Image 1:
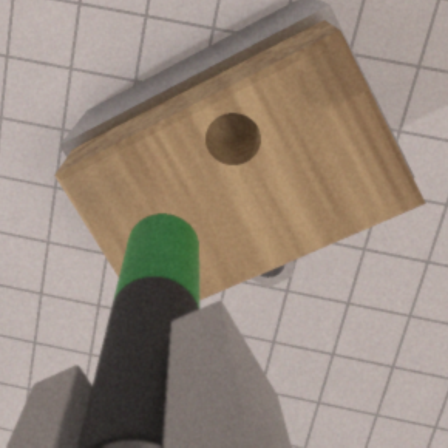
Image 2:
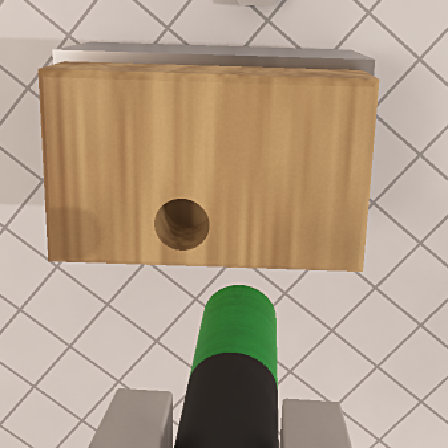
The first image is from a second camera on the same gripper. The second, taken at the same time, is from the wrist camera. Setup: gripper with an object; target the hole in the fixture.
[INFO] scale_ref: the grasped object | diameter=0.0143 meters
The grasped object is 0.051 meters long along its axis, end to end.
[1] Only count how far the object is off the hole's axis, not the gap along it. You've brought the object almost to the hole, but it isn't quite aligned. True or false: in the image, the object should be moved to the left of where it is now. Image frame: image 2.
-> True
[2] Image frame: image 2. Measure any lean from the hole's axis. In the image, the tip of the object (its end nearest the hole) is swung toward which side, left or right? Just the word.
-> right
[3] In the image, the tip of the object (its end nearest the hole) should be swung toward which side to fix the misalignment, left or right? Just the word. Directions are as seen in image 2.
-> left
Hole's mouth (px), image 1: (233, 139)
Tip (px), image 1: (163, 245)
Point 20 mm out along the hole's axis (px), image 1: (235, 168)
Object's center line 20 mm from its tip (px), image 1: (155, 310)
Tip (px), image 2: (239, 316)
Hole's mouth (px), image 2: (181, 224)
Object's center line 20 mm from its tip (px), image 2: (233, 385)
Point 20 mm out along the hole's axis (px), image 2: (171, 257)
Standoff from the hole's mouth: 42.6 mm
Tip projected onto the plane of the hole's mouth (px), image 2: (242, 230)
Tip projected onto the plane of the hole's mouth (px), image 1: (177, 162)
